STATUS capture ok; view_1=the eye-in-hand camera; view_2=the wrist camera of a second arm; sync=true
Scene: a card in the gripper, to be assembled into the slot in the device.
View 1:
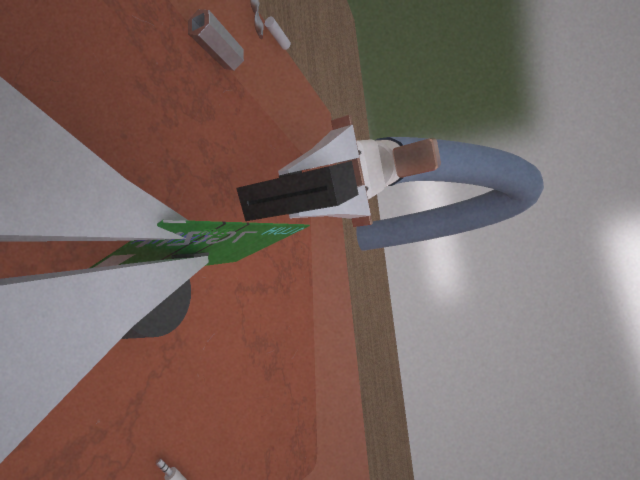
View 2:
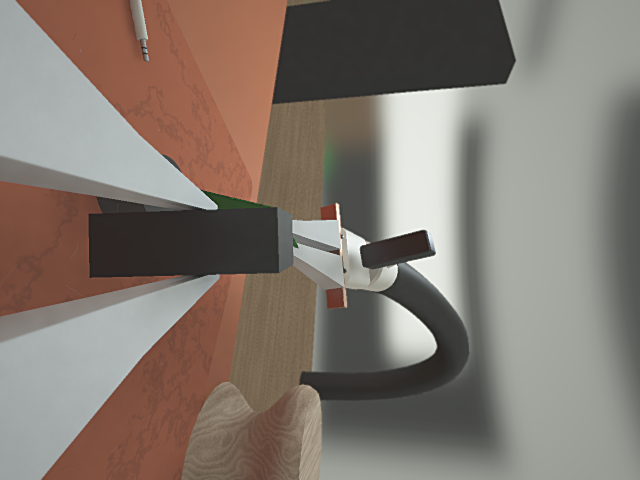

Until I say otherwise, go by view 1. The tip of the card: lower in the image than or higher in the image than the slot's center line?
lower

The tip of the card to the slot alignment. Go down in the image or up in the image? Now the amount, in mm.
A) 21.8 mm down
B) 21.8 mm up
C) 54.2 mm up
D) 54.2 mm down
B

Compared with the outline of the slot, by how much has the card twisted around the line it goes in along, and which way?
Anticlockwise, 16°.

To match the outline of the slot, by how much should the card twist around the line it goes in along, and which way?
Clockwise, 16°.

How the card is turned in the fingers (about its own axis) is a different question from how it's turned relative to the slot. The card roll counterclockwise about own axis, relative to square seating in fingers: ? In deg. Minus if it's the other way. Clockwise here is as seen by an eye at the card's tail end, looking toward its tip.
19

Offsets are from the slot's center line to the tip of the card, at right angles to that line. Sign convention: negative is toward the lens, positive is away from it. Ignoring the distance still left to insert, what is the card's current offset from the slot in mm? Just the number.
7.5

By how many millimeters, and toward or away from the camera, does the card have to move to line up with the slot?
7.5 mm toward the camera.
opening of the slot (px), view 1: [284, 196]
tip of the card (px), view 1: [270, 244]
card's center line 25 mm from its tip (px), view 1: [239, 246]
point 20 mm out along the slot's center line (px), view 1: [265, 202]
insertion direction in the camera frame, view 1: [0.42, -0.27, 0.87]
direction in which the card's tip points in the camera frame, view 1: [0.46, -0.01, 0.89]
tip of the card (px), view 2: [230, 197]
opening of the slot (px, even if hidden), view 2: [222, 241]
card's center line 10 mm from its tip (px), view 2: [236, 204]
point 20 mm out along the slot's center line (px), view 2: [235, 241]
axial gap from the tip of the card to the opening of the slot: 21.8 mm
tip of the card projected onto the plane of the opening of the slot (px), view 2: [215, 191]
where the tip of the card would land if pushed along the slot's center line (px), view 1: [289, 233]

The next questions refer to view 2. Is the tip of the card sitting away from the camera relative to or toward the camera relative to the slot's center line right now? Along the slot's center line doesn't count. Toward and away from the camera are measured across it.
away

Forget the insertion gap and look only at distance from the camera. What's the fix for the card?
Move it toward the camera.

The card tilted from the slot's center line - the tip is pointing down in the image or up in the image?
up

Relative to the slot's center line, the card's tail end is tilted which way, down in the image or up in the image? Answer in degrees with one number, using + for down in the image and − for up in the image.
15
